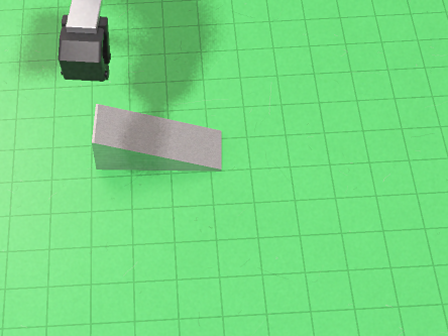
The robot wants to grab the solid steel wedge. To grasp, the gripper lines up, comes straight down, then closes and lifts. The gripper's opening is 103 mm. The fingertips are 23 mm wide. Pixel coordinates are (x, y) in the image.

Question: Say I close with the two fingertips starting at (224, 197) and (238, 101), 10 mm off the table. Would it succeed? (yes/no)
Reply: no
